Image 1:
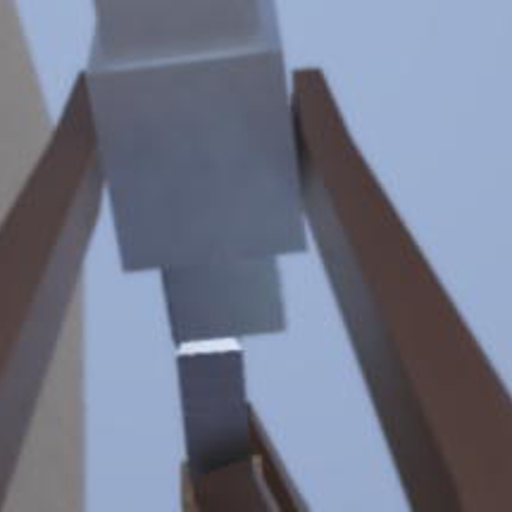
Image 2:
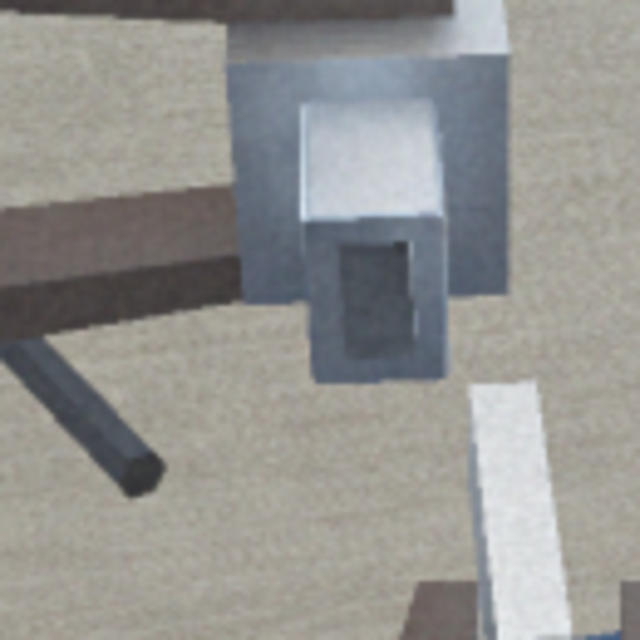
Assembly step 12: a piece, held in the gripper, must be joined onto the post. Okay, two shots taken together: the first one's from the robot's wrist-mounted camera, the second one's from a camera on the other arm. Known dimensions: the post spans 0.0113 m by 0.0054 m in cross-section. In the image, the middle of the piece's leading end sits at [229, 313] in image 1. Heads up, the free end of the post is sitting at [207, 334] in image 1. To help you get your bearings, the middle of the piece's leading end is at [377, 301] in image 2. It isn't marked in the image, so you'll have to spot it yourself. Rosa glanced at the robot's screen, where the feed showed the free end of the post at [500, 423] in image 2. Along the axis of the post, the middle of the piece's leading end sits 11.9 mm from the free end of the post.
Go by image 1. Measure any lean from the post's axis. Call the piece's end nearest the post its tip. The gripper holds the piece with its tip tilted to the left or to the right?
The tip is tilted to the right.
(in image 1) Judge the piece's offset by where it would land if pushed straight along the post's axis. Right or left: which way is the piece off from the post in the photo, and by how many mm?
Right, 3.9 mm
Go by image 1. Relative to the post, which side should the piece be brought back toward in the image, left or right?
Left
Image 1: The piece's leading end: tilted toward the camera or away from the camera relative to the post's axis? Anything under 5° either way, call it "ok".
ok
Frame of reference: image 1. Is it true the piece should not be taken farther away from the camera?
No
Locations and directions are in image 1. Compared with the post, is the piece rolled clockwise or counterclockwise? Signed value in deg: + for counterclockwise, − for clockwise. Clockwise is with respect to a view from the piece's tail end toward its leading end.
-1
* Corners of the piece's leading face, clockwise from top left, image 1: [173, 295], [283, 282], [289, 332], [172, 345]
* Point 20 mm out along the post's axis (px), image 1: [198, 235]
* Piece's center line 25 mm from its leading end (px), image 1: [208, 177]
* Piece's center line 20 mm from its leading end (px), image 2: [372, 177]
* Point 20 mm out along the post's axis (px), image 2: [482, 276]
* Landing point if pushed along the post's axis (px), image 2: [383, 391]
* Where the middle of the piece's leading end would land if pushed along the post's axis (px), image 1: [234, 373]
